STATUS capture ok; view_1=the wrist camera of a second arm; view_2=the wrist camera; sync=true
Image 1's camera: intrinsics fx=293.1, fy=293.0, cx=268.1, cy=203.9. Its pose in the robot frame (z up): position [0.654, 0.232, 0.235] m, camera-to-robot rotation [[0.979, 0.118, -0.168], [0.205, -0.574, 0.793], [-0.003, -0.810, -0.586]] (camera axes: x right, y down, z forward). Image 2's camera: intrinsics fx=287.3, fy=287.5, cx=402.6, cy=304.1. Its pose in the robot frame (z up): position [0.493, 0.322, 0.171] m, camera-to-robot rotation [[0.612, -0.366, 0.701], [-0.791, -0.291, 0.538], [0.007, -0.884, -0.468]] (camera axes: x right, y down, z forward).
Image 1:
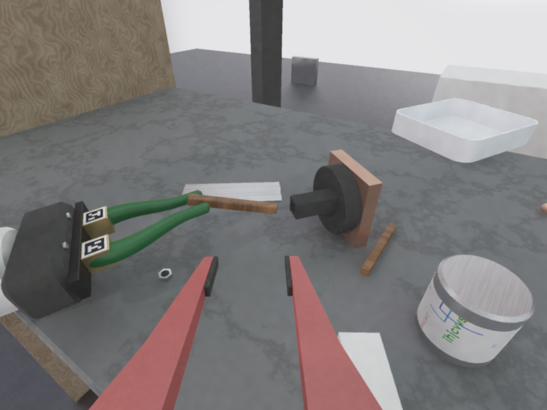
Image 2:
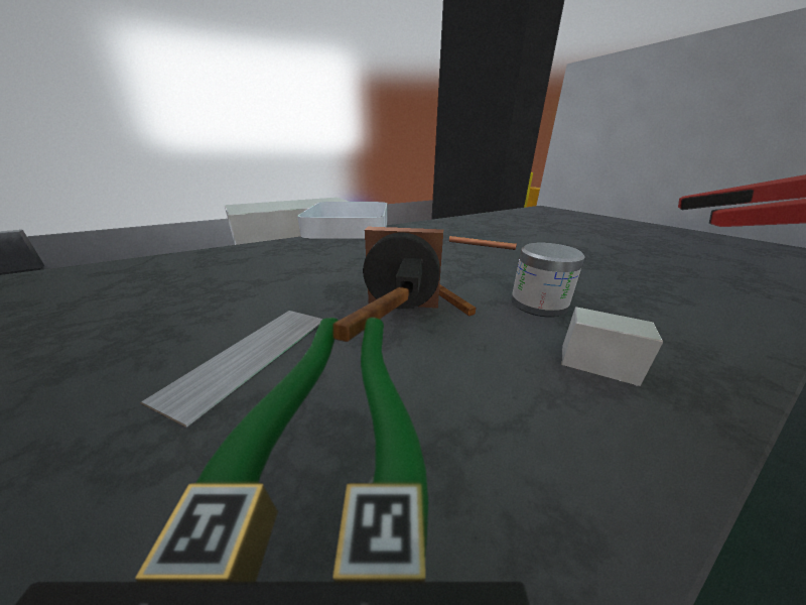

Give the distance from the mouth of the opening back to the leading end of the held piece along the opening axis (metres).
0.0146 m

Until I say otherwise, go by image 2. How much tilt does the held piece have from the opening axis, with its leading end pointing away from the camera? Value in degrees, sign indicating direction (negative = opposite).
7

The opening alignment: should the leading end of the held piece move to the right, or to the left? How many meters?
Right, 0.0010 m

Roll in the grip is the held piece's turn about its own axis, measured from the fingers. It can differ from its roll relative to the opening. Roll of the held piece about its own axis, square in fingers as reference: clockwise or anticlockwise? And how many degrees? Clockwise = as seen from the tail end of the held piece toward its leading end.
Clockwise, 3°

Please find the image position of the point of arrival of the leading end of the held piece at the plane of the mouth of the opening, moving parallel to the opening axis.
(405, 284)

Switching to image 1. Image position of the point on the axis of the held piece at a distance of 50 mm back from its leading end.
(214, 202)

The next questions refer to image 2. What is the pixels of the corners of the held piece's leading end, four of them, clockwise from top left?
(398, 287), (408, 289), (407, 299), (397, 298)

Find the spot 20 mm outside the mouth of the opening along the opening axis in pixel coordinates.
(402, 300)

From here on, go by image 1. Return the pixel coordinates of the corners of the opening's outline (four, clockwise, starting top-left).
(291, 200), (295, 206), (294, 214), (290, 208)

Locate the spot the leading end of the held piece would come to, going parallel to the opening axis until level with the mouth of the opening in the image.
(292, 205)

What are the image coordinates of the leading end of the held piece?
(276, 208)

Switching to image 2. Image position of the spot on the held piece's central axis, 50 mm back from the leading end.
(363, 318)

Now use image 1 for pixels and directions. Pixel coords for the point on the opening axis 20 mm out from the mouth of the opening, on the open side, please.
(270, 212)

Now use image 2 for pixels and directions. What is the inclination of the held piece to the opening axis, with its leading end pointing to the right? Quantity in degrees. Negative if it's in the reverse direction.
16

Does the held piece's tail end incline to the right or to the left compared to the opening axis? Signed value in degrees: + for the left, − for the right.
16

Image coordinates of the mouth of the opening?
(406, 287)

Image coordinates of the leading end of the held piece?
(402, 293)

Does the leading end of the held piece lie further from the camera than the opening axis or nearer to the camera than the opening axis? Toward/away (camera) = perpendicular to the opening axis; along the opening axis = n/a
Nearer

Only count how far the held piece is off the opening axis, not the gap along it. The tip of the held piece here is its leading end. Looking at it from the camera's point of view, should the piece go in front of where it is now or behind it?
behind

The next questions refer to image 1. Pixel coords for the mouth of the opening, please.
(293, 207)

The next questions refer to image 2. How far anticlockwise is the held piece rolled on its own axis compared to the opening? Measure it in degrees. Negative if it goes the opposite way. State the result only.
0

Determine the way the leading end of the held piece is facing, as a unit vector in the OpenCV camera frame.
[0.36, -0.26, 0.89]

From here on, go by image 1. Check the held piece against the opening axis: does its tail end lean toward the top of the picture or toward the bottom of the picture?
Up

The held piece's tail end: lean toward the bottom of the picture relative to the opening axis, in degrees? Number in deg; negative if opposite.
-17
